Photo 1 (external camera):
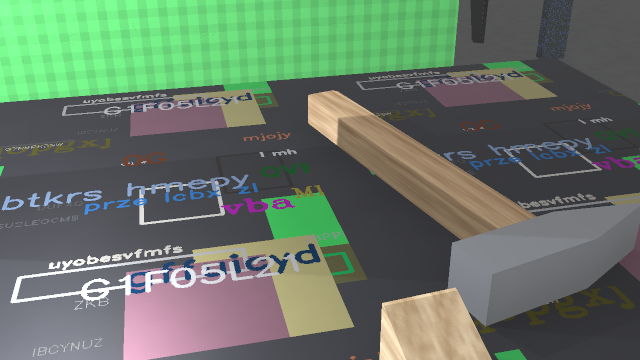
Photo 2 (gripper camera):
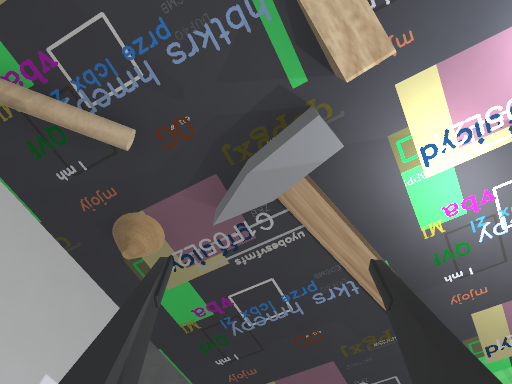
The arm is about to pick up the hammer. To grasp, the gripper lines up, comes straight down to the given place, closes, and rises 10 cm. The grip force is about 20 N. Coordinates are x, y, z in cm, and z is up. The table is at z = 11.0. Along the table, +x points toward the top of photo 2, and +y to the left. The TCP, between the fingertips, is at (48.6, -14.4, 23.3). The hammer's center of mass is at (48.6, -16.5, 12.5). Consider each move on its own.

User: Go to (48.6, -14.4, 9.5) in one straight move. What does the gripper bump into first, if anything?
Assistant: The table

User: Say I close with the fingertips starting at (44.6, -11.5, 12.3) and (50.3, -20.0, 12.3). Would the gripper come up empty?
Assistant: No
